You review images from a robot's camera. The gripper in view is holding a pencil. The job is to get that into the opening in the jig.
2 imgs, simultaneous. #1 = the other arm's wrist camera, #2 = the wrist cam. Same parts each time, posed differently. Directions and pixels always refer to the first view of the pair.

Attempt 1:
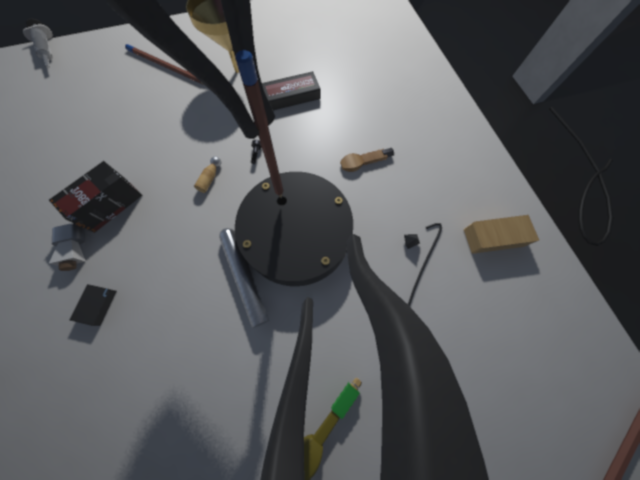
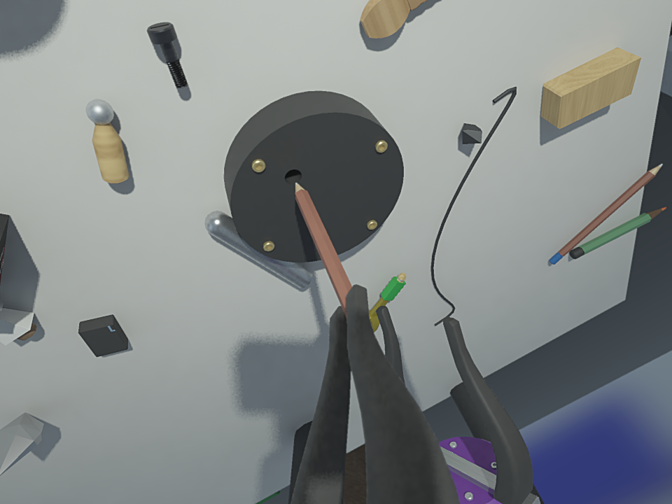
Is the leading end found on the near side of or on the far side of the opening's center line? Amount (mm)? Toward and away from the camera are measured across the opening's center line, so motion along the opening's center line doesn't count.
0.0 mm

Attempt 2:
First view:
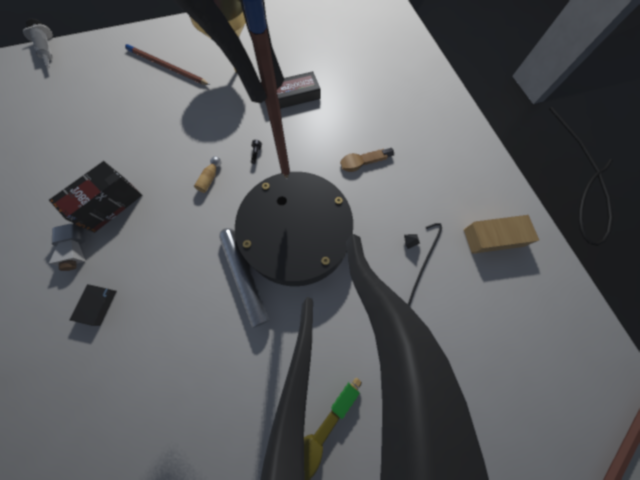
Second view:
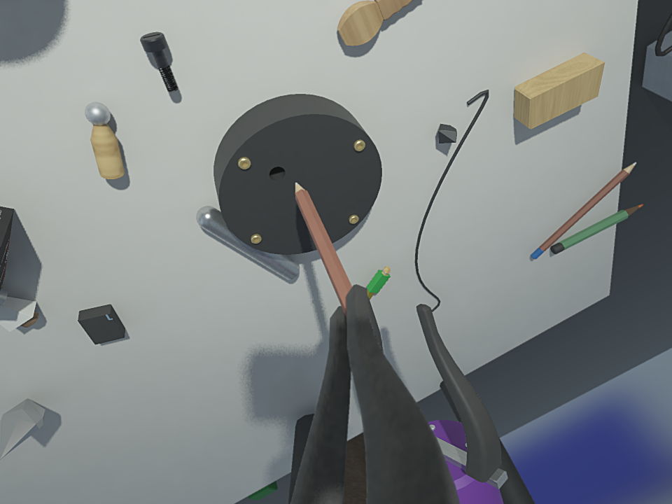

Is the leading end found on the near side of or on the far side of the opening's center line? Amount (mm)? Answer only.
5.7 mm to the far side

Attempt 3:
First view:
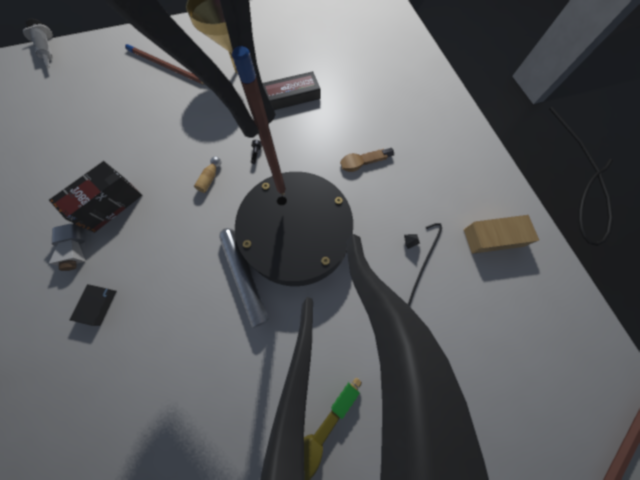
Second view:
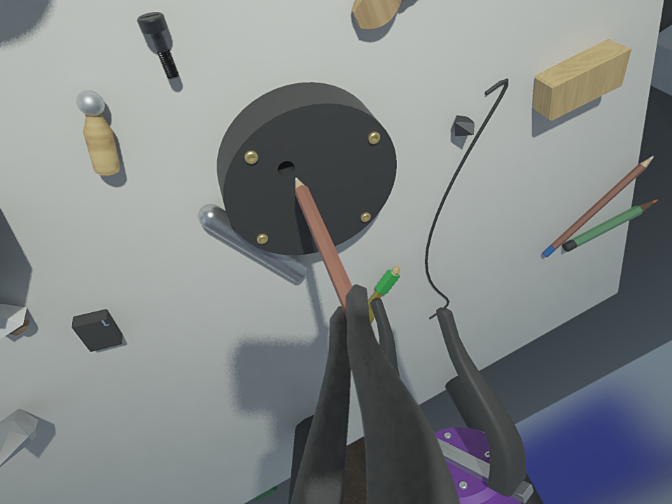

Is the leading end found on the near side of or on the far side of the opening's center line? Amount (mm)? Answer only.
1.2 mm to the near side

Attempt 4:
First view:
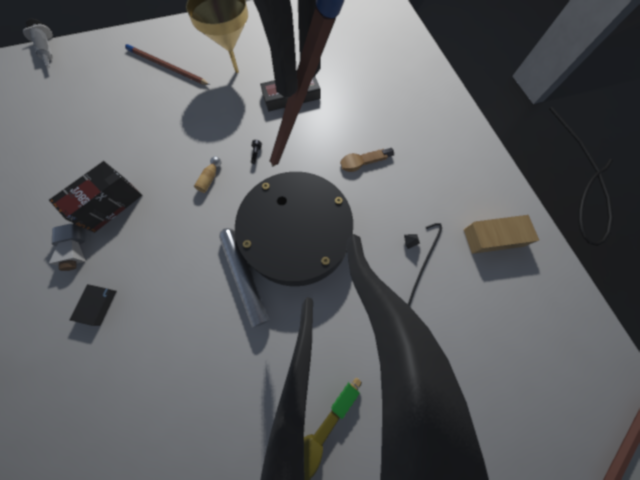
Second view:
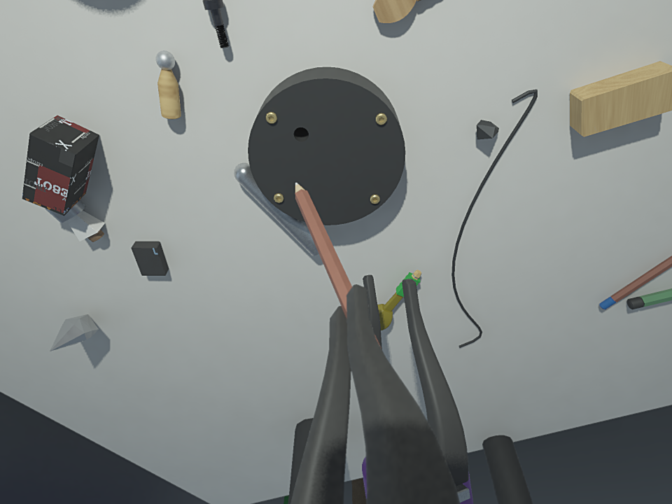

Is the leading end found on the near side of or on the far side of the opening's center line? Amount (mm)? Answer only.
3.7 mm to the near side
